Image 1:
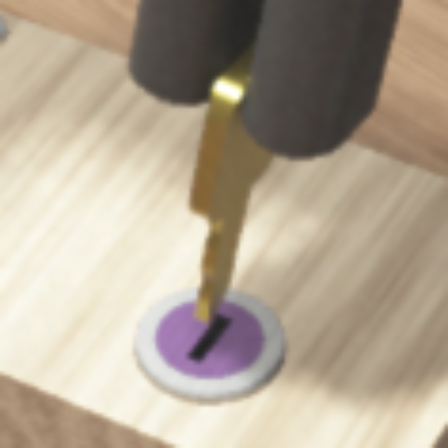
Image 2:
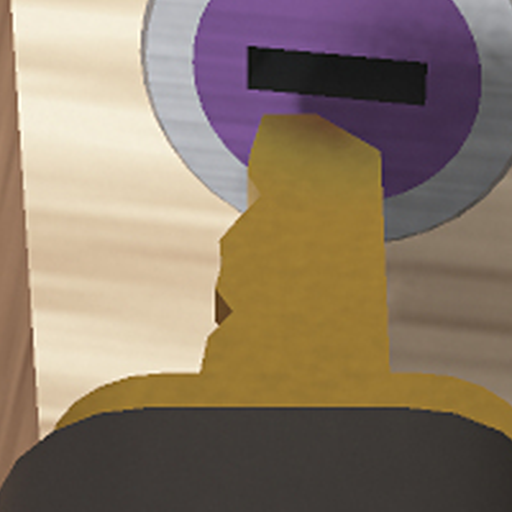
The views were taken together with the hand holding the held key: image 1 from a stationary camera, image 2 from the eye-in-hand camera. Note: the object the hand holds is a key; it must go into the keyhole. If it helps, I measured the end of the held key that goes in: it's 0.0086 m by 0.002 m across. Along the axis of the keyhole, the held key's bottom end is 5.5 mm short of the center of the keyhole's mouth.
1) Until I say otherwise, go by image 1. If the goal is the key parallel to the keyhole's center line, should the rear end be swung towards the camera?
yes

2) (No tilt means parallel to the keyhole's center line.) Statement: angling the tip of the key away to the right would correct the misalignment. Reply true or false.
true

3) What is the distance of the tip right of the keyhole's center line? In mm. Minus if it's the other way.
-0.6

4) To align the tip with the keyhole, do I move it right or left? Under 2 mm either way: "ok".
ok

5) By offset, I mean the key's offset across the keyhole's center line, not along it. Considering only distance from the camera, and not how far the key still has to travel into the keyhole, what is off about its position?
It is too close to the camera

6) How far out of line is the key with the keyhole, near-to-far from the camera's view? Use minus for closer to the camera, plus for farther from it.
-1.3 mm
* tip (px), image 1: (205, 315)
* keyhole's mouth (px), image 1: (209, 338)
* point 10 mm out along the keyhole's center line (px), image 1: (210, 283)
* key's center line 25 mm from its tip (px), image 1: (239, 157)
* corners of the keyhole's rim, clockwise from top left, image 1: (217, 313), (233, 319), (201, 364), (185, 357)
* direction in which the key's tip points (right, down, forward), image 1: [-0.19, 0.68, 0.71]
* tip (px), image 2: (289, 130)
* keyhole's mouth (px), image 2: (336, 75)
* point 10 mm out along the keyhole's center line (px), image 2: (303, 180)
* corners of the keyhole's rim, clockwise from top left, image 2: (246, 45), (427, 62), (425, 105), (246, 88)
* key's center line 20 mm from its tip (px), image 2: (290, 403)
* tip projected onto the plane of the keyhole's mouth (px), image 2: (308, 74)
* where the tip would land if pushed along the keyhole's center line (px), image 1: (205, 345)
